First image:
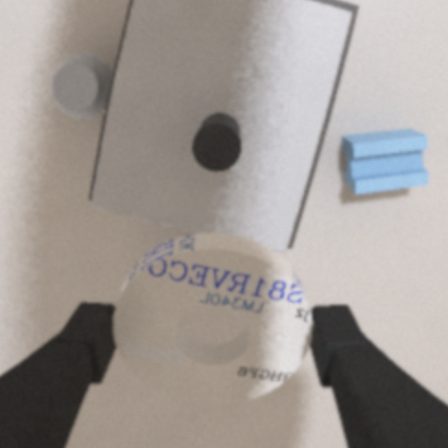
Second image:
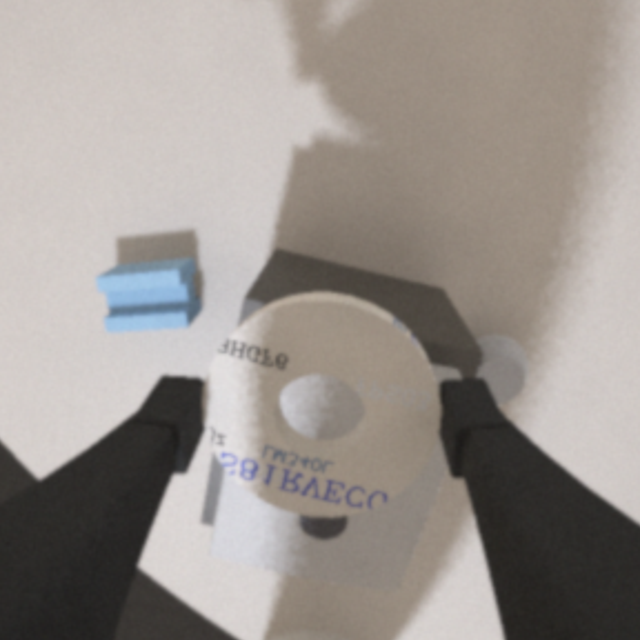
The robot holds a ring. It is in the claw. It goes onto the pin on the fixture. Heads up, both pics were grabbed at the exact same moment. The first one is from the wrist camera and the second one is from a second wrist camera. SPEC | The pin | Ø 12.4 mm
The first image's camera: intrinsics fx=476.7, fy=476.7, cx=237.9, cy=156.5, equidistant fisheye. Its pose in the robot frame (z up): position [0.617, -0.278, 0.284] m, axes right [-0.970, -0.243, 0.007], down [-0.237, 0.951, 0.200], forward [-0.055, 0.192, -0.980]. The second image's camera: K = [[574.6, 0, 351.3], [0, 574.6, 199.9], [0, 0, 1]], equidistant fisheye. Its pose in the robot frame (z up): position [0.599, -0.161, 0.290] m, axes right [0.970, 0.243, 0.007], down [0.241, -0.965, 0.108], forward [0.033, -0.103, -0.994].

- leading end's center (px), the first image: (212, 316)
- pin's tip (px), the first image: (216, 147)
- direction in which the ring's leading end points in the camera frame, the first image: [-0.05, -0.28, 0.96]
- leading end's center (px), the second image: (323, 401)
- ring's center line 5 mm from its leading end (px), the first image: (212, 328)
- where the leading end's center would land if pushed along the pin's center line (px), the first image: (214, 296)
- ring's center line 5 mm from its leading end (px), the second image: (321, 410)
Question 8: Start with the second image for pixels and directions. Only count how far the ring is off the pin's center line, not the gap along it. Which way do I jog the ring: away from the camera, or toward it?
away
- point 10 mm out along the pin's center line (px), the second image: (321, 546)
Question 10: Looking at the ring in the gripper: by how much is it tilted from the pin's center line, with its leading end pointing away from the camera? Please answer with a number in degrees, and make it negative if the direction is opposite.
5
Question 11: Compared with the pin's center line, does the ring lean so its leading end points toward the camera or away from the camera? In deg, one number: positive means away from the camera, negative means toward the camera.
5
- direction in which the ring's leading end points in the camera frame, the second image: [0.03, -0.03, 1.00]
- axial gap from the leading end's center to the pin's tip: 0.0107 m
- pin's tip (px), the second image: (323, 522)
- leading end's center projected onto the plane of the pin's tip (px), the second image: (324, 381)
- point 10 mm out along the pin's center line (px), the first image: (215, 155)
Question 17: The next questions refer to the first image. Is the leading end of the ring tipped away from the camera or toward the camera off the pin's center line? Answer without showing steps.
toward
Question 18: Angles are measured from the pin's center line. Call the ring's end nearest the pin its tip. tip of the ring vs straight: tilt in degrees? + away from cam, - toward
-4°
